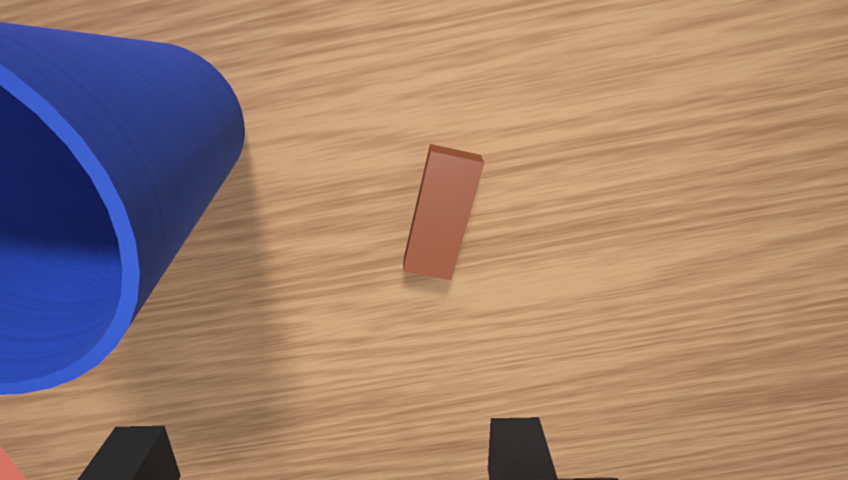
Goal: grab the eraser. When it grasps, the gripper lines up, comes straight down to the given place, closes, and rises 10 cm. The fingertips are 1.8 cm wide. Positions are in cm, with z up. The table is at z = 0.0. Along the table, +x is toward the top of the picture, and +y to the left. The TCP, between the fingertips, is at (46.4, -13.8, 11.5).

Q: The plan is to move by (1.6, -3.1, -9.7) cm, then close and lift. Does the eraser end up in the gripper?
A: No
